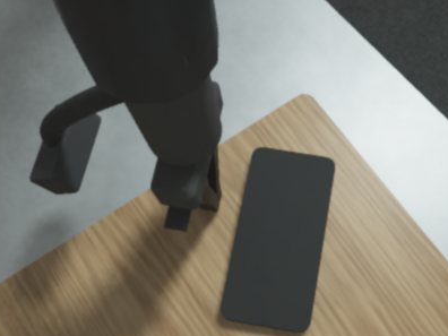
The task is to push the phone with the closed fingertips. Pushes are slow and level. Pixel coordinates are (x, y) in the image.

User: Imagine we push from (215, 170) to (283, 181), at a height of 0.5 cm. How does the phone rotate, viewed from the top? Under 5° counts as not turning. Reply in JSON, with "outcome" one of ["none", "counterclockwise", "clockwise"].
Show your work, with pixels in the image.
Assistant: In the image, it goes mostly right.
The center of mass is at (280, 236).
The push's line passes above the center of mass.
Pushing right, above the center of mass, turns it clockwise.
Answer: {"outcome": "clockwise"}
